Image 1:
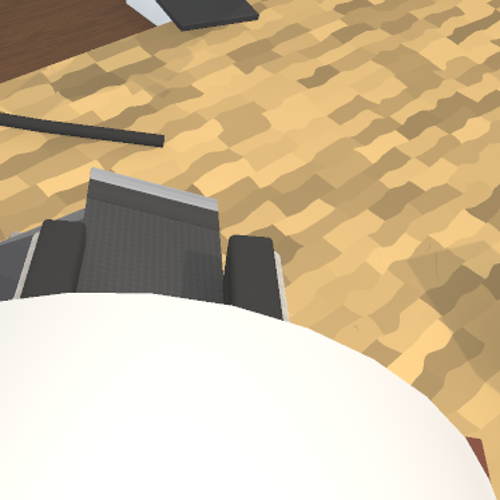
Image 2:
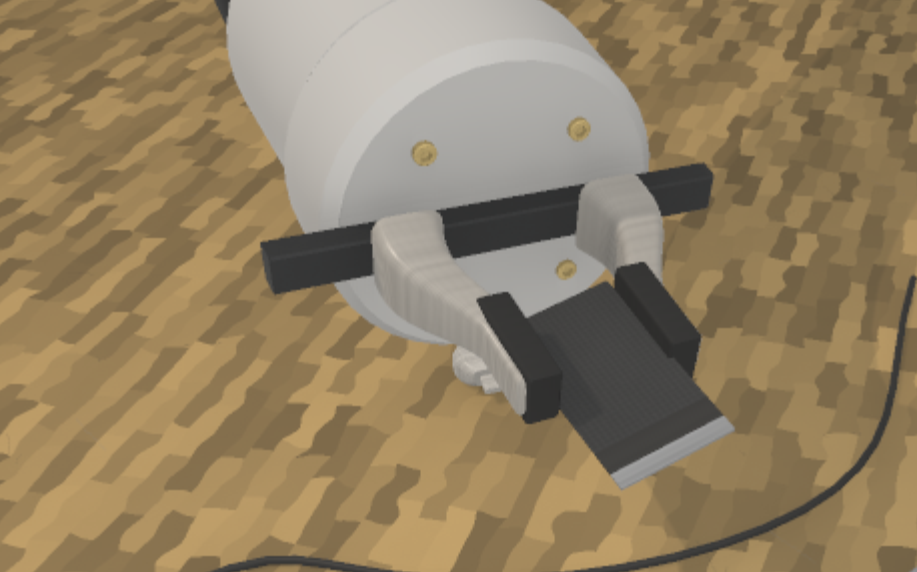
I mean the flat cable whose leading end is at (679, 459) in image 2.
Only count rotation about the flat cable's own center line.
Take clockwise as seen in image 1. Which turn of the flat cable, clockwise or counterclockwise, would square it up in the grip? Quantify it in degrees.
counterclockwise, 13.4°
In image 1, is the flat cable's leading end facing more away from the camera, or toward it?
away
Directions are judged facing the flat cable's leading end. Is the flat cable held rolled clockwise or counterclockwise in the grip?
counterclockwise
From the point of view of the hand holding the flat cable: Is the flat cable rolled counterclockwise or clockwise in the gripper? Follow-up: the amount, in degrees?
clockwise, 13.4°
